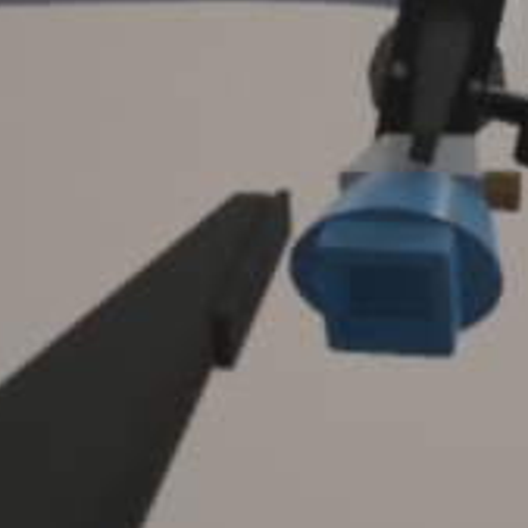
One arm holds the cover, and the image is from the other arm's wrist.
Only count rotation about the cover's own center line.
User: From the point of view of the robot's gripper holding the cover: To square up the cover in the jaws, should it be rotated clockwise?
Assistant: No
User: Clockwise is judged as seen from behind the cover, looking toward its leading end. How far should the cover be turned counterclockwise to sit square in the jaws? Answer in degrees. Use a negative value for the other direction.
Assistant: 13
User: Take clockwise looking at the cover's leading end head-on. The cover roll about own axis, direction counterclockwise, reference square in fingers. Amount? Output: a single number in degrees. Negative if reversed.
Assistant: 13
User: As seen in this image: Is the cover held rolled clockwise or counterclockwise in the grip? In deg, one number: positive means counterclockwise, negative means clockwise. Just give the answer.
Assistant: 13
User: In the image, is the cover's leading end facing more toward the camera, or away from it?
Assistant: Toward
